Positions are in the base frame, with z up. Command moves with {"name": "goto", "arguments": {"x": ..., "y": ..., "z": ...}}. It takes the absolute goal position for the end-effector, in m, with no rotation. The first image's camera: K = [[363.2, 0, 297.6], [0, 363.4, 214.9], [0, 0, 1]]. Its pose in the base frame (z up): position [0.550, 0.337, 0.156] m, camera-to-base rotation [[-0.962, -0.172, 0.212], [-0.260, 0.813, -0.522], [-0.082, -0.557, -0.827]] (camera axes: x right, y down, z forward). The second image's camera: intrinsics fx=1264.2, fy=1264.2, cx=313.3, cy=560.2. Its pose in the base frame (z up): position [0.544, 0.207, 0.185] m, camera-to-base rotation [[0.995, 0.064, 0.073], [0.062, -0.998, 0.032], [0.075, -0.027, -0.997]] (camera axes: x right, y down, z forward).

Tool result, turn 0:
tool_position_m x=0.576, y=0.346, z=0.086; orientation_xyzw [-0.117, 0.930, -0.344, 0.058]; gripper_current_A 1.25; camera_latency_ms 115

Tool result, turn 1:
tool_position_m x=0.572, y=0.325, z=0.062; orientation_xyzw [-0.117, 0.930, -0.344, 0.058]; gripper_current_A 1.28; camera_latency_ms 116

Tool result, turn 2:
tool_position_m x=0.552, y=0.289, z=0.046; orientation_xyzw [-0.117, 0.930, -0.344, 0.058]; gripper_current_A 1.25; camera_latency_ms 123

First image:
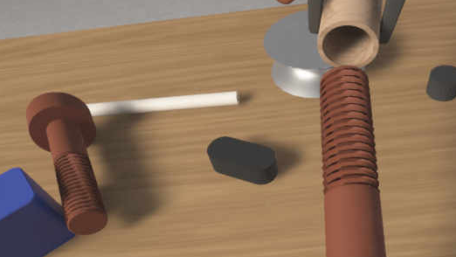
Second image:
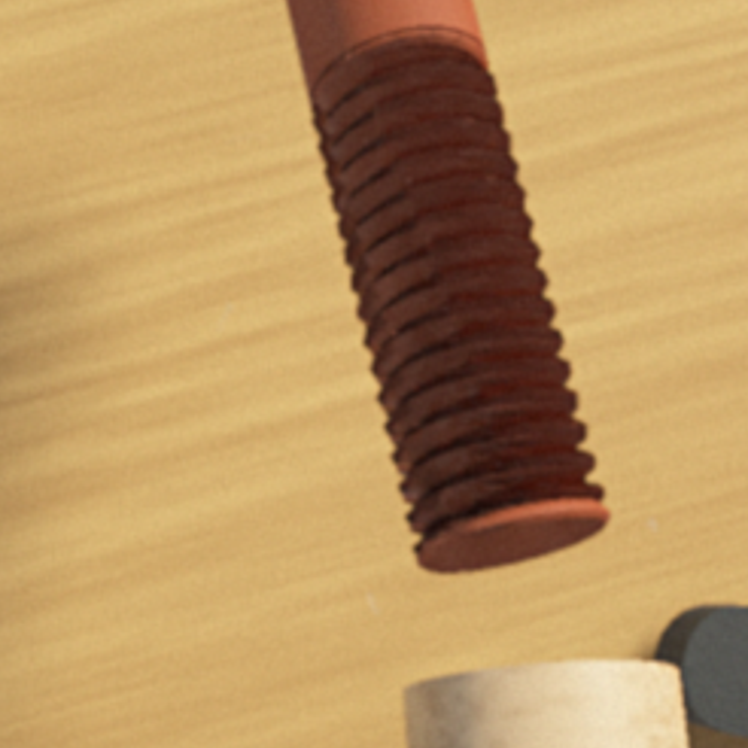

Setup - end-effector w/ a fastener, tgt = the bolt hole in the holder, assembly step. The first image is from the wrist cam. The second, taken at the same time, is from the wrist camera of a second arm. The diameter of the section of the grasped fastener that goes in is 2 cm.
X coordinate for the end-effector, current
0.552

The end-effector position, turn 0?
x=0.576, y=0.346, z=0.086
